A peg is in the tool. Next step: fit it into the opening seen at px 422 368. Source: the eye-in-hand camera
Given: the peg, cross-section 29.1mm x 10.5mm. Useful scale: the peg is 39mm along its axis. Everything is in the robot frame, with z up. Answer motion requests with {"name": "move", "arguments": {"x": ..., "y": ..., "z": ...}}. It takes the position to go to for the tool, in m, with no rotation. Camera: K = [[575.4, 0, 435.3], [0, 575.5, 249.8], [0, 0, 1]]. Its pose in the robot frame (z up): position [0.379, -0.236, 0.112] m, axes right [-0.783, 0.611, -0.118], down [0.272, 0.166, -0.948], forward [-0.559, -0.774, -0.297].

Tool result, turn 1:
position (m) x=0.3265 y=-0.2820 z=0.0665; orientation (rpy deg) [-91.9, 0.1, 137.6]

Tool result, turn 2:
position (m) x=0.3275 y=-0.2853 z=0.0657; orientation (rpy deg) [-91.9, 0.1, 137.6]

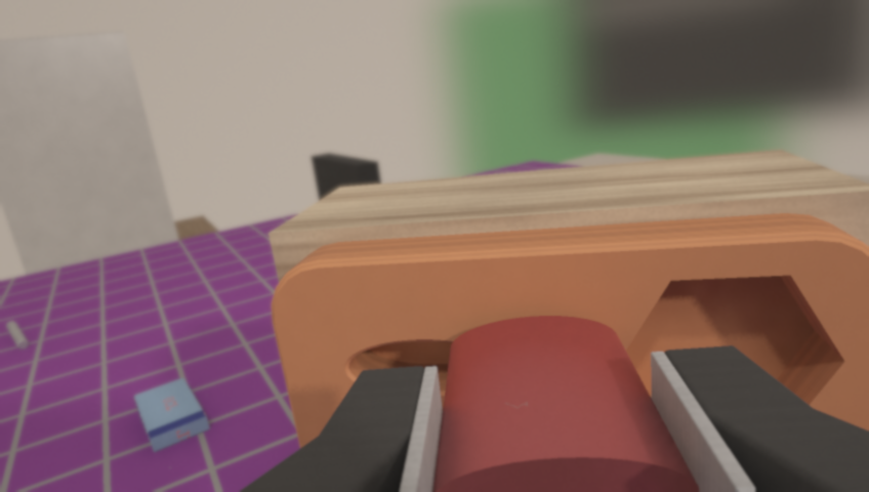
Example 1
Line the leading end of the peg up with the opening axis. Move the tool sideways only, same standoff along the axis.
{"name": "move", "arguments": {"x": 0.3415, "y": -0.3009, "z": 0.0603}}

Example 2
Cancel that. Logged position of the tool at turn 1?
x=0.3265 y=-0.2820 z=0.0665
